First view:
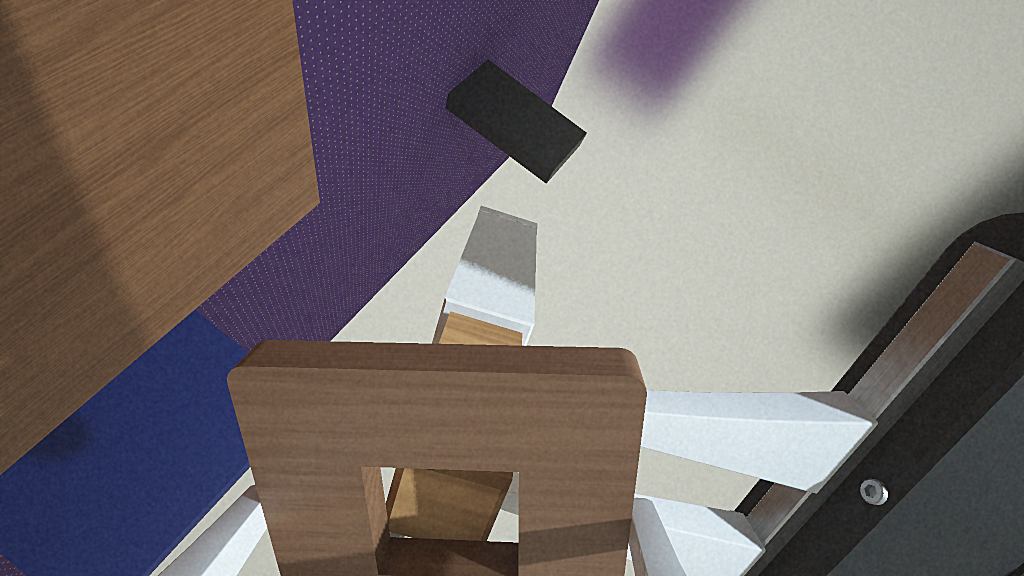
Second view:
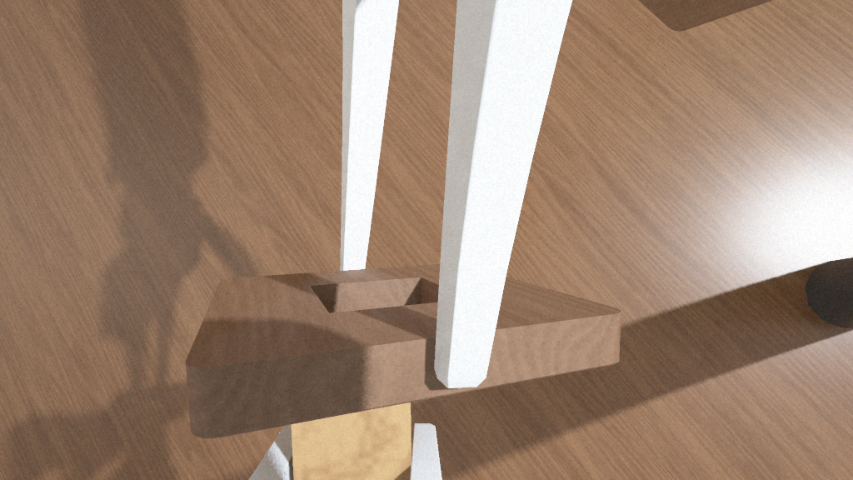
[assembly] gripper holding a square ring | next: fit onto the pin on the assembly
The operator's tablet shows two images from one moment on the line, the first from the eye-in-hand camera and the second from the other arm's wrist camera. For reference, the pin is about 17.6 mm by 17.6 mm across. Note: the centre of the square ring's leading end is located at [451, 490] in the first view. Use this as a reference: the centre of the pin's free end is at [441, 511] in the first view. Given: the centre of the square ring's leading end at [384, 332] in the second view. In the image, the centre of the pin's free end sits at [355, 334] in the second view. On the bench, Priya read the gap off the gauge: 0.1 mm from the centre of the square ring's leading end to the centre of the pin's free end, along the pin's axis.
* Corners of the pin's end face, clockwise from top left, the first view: [405, 463], [501, 490], [474, 554], [385, 530]
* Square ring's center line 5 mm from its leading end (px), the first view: [446, 516]
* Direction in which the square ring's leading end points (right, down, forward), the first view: [0.06, -0.42, 0.91]
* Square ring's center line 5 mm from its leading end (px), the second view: [383, 303]
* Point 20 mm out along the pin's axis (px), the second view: [351, 212]
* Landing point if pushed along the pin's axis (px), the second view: [384, 333]
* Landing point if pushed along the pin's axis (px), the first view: [451, 489]

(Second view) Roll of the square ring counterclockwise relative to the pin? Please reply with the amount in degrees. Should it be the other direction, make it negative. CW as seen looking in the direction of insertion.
17.7

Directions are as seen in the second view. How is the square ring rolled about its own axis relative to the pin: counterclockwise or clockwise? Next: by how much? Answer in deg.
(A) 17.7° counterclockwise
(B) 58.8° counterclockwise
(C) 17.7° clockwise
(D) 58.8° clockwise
A

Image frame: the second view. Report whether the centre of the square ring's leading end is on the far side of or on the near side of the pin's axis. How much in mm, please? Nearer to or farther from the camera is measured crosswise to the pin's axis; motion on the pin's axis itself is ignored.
1 mm to the near side

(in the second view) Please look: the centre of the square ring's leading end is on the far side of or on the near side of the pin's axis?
Near side

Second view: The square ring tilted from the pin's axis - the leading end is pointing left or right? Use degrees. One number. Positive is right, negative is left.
0.0

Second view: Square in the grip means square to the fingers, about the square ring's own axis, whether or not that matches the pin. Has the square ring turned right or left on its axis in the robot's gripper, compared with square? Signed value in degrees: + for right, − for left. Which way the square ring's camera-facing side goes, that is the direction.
0.0

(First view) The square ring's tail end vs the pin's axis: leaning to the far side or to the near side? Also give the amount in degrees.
0.0°

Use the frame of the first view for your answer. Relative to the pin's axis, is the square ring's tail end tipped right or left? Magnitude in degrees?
0.0°
